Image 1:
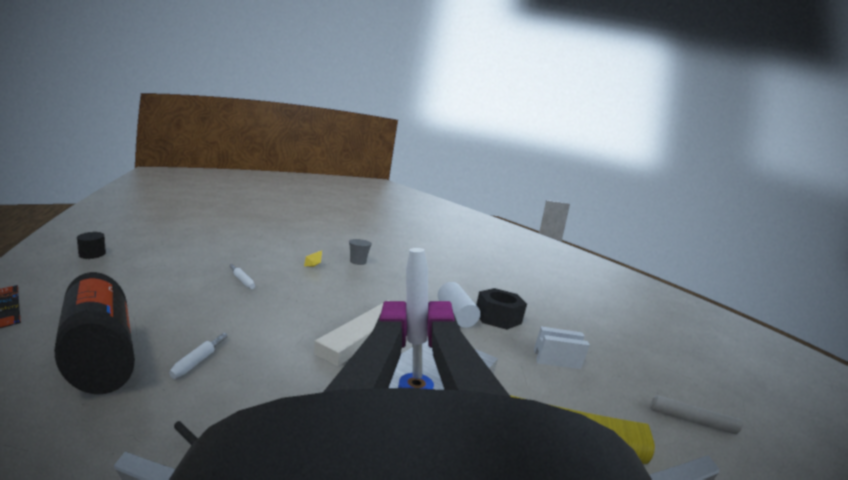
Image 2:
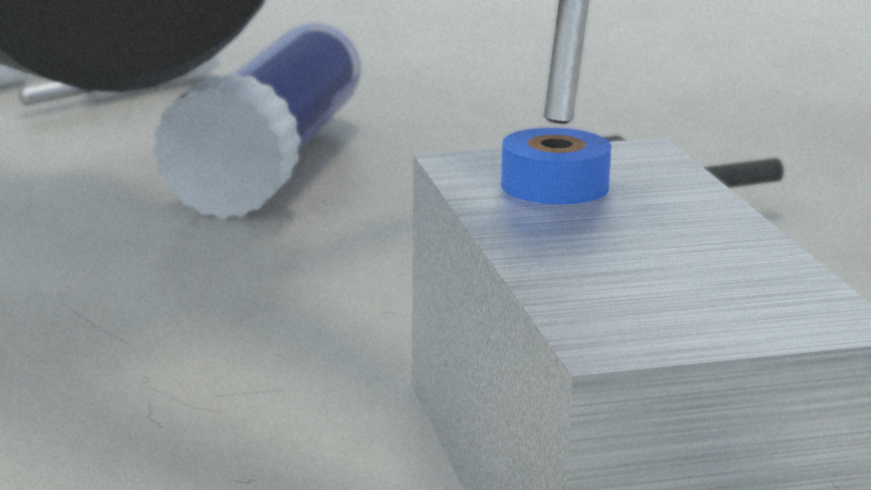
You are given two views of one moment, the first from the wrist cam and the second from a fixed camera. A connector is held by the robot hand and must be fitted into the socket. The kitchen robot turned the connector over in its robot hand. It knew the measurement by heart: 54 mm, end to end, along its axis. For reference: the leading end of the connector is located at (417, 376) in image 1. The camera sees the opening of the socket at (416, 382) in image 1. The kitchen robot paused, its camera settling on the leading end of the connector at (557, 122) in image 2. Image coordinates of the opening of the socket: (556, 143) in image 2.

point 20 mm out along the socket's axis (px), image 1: (424, 341)
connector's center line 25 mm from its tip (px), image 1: (417, 323)
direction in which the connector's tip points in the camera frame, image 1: [0.00, 0.97, 0.25]
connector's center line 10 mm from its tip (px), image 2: (567, 46)
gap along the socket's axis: 3 mm
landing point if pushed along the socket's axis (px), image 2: (556, 143)
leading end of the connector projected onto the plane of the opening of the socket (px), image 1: (416, 382)
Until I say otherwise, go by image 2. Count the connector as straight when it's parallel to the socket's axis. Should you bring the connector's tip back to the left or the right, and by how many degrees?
The right, 5°
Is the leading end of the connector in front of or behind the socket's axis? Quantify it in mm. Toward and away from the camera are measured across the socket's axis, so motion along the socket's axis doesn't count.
0 mm
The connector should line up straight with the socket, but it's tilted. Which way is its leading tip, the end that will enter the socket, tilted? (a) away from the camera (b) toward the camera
b
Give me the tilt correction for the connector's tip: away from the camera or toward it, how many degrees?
Away from the camera, 7°
